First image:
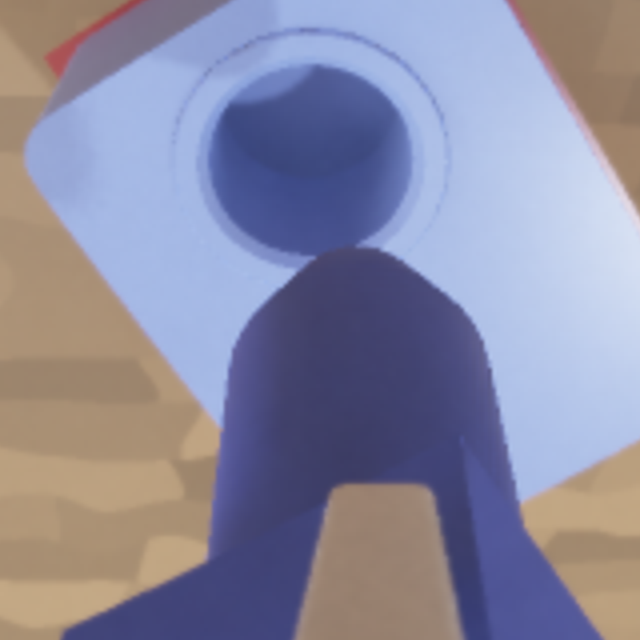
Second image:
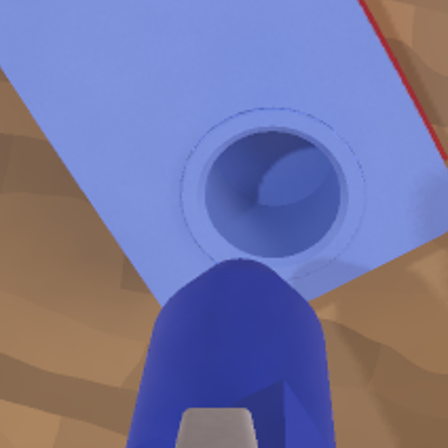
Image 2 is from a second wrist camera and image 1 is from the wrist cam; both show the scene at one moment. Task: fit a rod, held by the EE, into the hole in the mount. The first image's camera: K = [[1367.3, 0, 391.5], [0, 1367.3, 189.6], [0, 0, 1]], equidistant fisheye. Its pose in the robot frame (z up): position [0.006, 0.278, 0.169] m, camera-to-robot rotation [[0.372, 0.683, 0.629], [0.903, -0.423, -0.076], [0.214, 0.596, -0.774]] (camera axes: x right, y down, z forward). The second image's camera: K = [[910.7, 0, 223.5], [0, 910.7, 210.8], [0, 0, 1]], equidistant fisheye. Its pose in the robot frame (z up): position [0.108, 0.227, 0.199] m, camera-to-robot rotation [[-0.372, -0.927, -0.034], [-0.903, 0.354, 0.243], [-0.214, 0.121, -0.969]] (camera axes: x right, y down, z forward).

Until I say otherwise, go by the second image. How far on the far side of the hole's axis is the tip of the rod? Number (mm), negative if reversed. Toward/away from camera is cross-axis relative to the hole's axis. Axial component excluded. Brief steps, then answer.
The second image: tip at (240, 301), hole at (272, 199)
The first image: tip at (356, 310), hole at (311, 166)
Let g be the gap along the axis, d the offset away from the second image's camera, and s the offset to the right in the second image
s ≈ -3.8 mm
In the second image it looks 14.4 mm out along the axis: 0.37 g + 0.93 d + 0.03 s = 14.4
In the first image it looks 13.4 mm out along the axis: 0.36 g - 0.93 d - 0.05 s = 13.4
Solving: g = 38.0 mm, d = 0.5 mm
Final answer: 0.5
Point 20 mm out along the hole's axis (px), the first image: (312, 236)
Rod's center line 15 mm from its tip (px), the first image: (360, 395)
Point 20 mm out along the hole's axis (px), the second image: (270, 246)
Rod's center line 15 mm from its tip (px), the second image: (237, 356)
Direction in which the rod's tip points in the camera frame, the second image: [0.04, -0.37, 0.93]
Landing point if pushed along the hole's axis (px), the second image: (250, 200)
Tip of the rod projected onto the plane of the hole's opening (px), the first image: (343, 162)

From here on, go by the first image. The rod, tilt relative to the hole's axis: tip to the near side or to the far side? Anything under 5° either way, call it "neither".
neither
